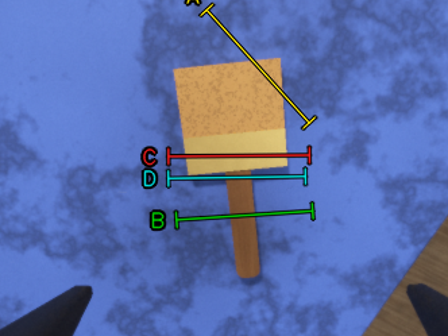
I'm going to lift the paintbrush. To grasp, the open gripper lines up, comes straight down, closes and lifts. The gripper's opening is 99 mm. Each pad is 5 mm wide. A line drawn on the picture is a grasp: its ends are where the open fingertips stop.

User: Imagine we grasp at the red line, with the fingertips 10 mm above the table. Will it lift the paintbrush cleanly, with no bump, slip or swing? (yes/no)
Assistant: yes
